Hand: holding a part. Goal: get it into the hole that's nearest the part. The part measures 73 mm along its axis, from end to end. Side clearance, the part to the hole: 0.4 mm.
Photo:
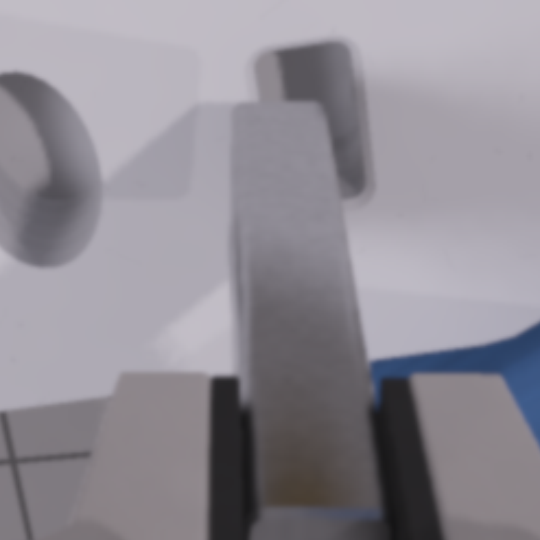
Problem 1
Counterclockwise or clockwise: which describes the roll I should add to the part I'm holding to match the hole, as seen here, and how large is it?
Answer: Counterclockwise, 9.4°.

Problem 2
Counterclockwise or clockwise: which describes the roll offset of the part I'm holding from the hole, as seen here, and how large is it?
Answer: Clockwise, 9.4°.

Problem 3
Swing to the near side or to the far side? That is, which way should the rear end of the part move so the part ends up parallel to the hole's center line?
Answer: Far side

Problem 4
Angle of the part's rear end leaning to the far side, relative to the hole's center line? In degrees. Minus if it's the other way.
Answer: -3.5

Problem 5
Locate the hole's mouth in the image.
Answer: (311, 130)

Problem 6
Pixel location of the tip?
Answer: (276, 182)

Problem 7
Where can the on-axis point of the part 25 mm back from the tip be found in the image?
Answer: (285, 290)

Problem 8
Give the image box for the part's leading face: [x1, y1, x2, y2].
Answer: [233, 104, 321, 256]

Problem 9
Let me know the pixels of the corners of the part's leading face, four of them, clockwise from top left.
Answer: (235, 104), (321, 104), (314, 256), (233, 256)

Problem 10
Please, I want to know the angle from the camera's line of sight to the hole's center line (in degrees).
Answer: 24.9

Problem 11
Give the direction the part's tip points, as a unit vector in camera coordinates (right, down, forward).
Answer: [0.01, -0.53, 0.85]

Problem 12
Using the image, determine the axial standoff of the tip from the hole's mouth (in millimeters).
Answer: 10

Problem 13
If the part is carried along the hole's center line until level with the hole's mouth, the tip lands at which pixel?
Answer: (272, 141)

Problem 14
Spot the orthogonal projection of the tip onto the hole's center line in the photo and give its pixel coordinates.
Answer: (317, 171)
